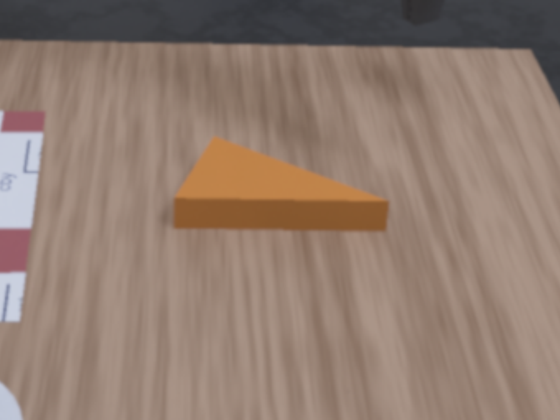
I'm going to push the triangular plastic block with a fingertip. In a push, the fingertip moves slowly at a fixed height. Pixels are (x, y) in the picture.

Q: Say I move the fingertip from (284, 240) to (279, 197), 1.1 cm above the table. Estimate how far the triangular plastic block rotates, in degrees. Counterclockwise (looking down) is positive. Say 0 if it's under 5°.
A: 24
